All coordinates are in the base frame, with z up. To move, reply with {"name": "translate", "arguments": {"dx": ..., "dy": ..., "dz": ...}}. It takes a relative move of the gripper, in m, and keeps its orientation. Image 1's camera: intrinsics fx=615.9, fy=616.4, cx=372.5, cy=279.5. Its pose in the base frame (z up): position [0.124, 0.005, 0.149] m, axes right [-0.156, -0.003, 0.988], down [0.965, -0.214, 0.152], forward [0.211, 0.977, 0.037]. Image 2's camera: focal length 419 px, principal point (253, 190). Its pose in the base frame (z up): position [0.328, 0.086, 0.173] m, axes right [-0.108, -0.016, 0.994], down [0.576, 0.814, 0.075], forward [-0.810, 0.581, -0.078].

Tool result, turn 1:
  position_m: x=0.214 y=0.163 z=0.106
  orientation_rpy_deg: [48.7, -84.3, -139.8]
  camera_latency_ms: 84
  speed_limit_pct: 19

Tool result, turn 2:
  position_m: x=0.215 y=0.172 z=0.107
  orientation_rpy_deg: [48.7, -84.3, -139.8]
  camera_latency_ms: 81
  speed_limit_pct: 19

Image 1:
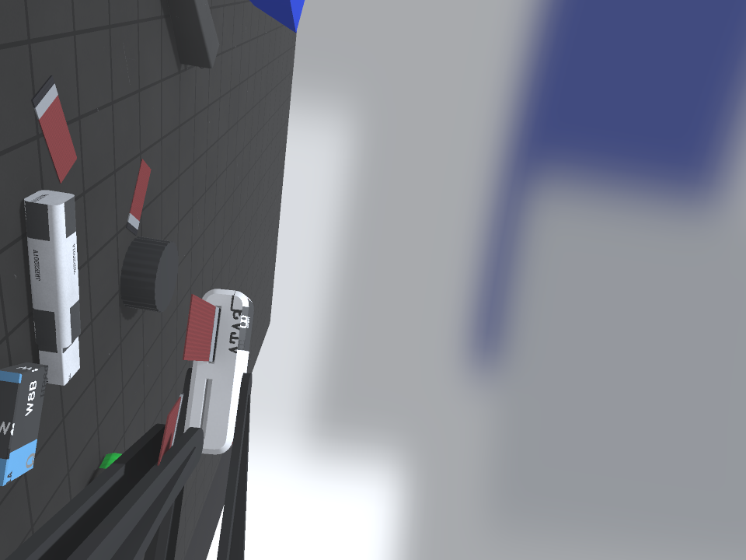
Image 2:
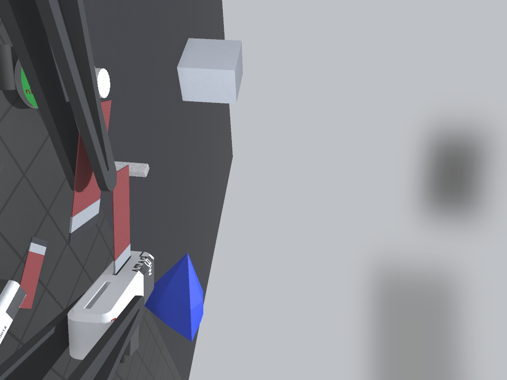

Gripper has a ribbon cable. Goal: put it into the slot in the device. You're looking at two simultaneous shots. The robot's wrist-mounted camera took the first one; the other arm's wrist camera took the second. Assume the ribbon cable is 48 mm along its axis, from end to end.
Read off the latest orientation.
[48.7, -84.3, -139.8]

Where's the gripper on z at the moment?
0.107 m

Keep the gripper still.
{"name": "translate", "arguments": {"dx": 0.000, "dy": 0.000, "dz": 0.000}}

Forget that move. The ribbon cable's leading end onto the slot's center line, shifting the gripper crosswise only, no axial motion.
{"name": "translate", "arguments": {"dx": -0.003, "dy": 0.001, "dz": 0.003}}
